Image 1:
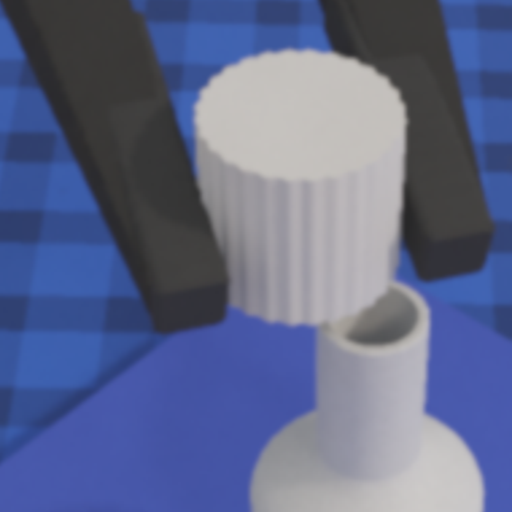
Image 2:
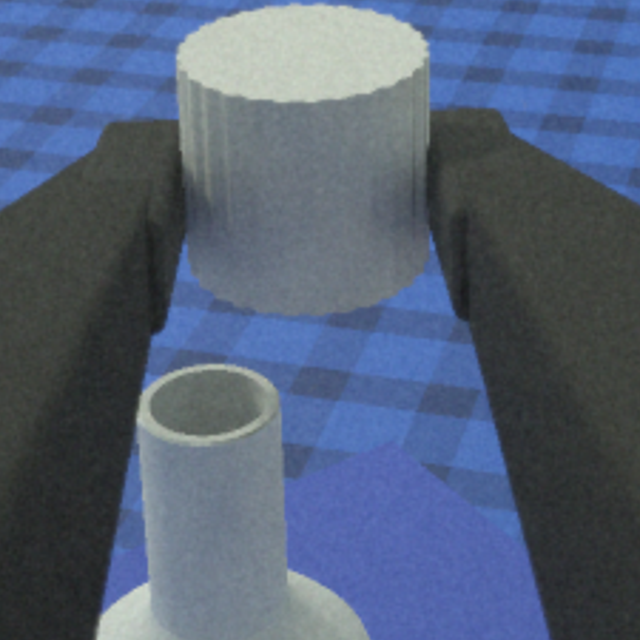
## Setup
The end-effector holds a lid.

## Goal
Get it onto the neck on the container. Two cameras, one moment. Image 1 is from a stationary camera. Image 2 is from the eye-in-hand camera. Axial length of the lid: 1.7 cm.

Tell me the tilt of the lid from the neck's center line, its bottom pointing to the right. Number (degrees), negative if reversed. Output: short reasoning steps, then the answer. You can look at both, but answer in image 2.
Bottom at (308, 253)
10 mm back along its center line: (305, 139)
If it were straight, that would be at (305, 139)
The difference has a component of 0.0 px to the left
At about 13.06 px/mm, that's 0.0 / 13.06 = 0.0 mm
Its rear end leans asin(0.0 / 10) = 0° that way
Answer: 0
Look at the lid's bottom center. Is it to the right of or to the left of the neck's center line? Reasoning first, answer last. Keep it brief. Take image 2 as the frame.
Bottom at (308, 253), neck at (208, 401)
Gap along the axis ≈ 11.9 mm
Pushed straight on, it lands at (312, 382)
Its miss has a component of 105.5 px to the right
Scale that way ≈ 12.44 px/mm
Offset = 105.5 / 12.44 = 8.5 mm
Answer: right
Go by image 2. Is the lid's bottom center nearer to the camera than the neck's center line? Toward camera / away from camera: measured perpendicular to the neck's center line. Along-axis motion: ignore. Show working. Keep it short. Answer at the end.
Image 2: bottom at (308, 253), neck at (208, 401)
Image 1: bottom at (300, 257), neck at (373, 314)
Let g be the gap along the axis, d the offset away from image 2's camera, and s the offset to the right in image 2
s ≈ 8.5 mm
In image 2 it looks 10.9 mm out along the axis: 0.84 g + 0.55 d - 0.02 s = 10.9
In image 1 it looks 5.3 mm out along the axis: 0.73 g - 0.64 d - 0.25 s = 5.3
Solving: g = 11.9 mm, d = 2.0 mm
Answer: no
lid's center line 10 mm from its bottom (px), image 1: (300, 176)
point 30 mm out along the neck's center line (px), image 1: (381, 77)
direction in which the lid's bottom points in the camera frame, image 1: [-0.04, 0.67, 0.74]
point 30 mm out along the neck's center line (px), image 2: (188, 56)
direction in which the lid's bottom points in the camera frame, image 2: [0.01, 0.92, 0.39]
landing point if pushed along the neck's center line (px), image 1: (300, 345)
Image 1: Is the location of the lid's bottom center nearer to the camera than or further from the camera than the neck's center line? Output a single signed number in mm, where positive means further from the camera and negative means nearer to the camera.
-4.7
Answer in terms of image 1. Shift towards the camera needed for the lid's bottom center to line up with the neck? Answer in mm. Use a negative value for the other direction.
-4.7
